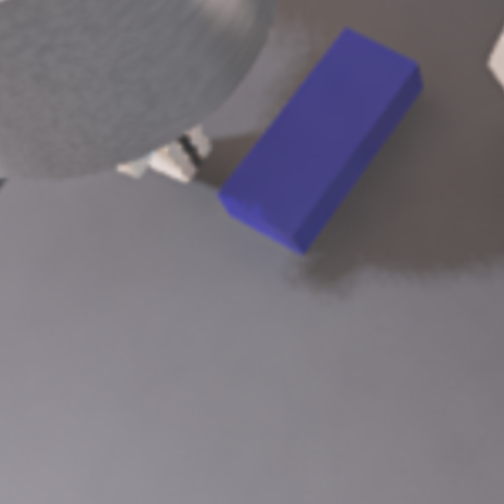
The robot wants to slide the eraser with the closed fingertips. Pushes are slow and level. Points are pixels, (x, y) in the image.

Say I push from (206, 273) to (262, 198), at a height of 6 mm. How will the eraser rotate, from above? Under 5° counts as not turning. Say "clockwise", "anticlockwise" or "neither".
neither
